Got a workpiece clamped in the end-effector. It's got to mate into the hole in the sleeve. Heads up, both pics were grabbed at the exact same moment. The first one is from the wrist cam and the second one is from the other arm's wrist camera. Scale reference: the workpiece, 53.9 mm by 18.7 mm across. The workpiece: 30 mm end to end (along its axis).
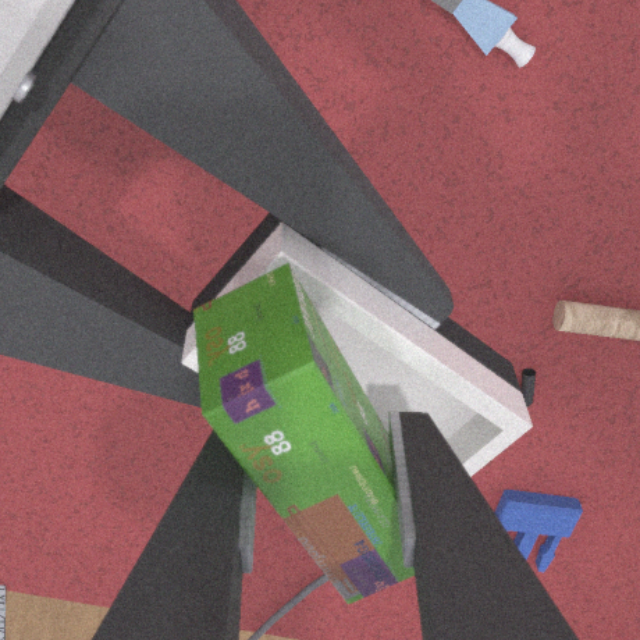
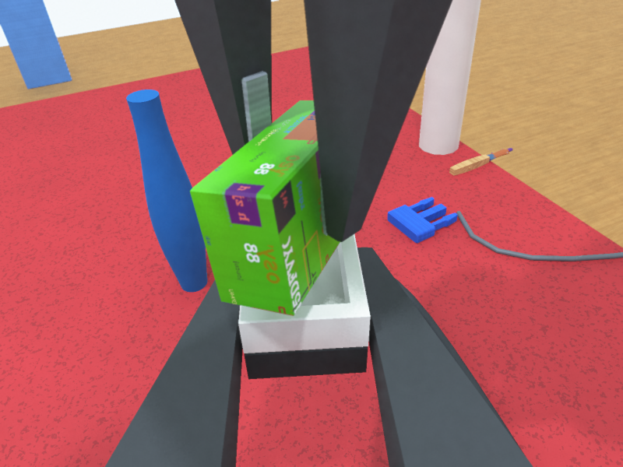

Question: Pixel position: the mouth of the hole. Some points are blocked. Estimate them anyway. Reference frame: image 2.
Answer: (300, 233)
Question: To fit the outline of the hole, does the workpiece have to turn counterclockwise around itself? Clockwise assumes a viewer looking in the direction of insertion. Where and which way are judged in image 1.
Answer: Yes
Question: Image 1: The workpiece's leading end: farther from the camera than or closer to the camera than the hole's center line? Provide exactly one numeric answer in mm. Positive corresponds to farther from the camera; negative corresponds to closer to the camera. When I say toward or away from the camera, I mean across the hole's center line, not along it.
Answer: -9
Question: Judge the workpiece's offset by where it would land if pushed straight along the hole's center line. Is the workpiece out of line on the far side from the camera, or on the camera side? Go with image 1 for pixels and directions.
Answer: On the camera side, 9 mm.
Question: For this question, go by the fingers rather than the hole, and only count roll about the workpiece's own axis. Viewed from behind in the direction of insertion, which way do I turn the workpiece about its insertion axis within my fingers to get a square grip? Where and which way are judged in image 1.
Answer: Clockwise
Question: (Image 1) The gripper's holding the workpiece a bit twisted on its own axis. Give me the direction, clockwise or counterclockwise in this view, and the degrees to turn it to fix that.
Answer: Clockwise, 23.7°
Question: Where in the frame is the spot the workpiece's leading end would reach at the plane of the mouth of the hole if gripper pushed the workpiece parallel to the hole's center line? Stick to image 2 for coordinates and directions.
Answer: (305, 264)
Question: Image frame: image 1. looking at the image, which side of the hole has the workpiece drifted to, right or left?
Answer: left
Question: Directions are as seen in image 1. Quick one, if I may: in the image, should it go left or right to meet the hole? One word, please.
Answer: right
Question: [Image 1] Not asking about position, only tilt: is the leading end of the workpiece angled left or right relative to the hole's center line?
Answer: Left
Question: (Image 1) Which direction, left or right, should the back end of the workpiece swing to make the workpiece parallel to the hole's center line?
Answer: Left
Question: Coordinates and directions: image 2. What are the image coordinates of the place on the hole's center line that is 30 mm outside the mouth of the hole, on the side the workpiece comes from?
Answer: (295, 142)
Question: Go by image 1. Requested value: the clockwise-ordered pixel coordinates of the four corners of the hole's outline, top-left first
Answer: (285, 281), (503, 430), (427, 492), (212, 361)
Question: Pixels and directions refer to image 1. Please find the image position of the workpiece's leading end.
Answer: (306, 388)
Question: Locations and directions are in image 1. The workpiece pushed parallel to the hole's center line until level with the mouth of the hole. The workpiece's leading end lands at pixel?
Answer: (306, 365)
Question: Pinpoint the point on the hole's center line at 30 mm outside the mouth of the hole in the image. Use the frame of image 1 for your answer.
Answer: (372, 502)
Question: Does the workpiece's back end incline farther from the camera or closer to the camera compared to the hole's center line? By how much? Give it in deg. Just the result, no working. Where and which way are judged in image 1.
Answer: Farther, 0.5 deg
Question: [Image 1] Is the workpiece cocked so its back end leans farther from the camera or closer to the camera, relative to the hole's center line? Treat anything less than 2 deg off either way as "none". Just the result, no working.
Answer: none
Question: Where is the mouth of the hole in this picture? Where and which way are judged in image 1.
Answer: (363, 397)
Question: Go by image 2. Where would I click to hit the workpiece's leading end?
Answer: (304, 244)
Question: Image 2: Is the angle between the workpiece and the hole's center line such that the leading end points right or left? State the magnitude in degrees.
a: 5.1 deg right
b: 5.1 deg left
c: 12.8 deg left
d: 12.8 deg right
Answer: a
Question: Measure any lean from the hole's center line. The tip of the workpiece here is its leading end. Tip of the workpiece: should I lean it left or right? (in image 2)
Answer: Left.
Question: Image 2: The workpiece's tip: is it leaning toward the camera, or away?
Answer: toward
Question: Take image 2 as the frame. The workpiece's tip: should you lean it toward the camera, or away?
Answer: away
